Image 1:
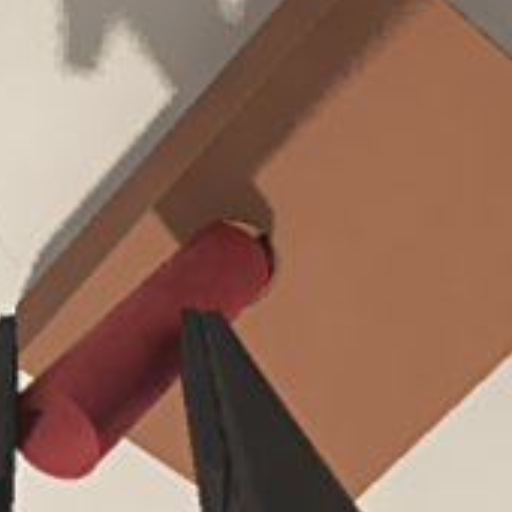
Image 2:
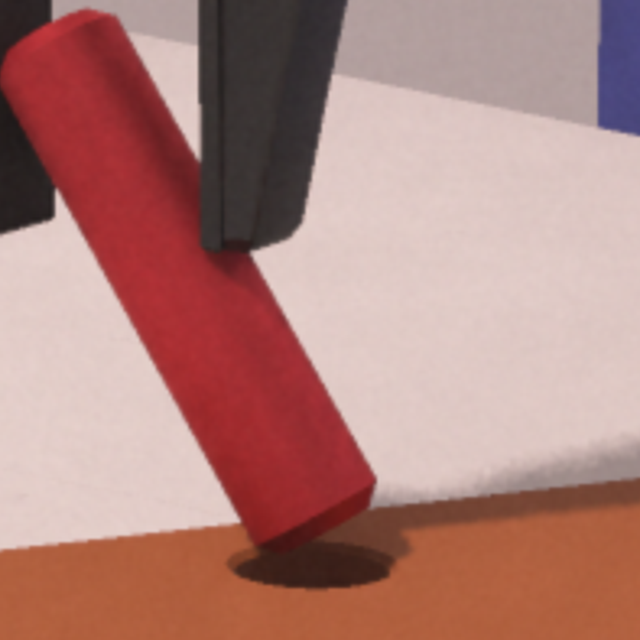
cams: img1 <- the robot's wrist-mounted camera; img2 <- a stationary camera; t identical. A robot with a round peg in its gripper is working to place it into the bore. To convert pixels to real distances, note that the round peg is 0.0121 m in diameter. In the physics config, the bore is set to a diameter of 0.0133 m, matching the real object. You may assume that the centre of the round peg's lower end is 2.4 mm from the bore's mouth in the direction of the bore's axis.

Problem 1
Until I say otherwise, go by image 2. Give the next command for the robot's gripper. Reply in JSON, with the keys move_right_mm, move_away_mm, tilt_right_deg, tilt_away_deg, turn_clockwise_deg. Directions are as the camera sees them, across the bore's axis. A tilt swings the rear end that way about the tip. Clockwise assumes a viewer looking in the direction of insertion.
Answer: {"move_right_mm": -1.2, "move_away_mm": -2.2, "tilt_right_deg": 29, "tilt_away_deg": -13, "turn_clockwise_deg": 0}
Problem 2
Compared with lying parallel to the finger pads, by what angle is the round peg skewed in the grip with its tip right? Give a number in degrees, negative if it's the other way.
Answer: 31.6
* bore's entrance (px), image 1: (230, 265)
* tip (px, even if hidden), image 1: (233, 257)
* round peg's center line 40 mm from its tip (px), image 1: (89, 398)
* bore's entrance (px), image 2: (312, 564)
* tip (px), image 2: (325, 530)
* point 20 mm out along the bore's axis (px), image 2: (311, 335)
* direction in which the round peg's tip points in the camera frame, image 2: [0.48, 0.87, -0.13]
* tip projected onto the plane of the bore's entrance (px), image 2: (325, 557)
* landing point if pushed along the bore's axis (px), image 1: (231, 249)
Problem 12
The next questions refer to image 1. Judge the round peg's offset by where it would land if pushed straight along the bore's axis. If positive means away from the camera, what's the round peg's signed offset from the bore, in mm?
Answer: -2.4 mm
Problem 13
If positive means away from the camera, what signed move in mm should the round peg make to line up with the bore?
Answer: +2.4 mm
